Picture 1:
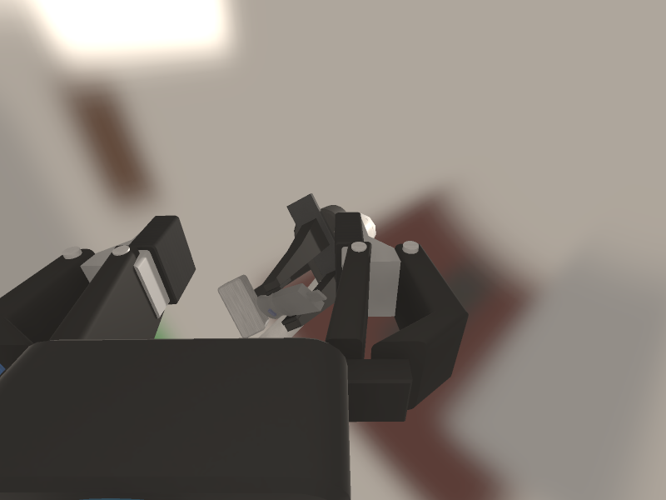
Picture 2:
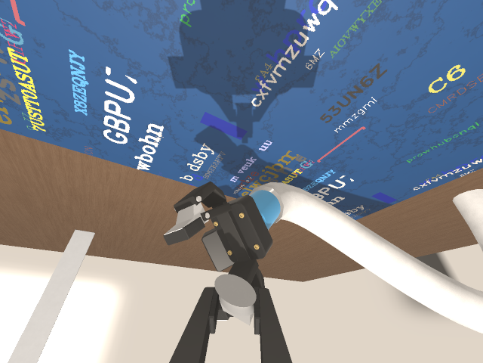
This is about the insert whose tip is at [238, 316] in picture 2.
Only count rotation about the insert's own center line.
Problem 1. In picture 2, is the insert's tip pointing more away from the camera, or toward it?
away

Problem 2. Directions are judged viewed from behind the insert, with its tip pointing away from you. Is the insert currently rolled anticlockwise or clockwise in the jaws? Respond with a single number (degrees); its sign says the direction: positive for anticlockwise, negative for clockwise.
-24.1

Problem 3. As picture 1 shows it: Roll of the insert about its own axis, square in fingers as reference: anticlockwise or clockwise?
anticlockwise

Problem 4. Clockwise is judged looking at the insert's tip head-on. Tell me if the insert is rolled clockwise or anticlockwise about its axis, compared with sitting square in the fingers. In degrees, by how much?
anticlockwise, 24.1°
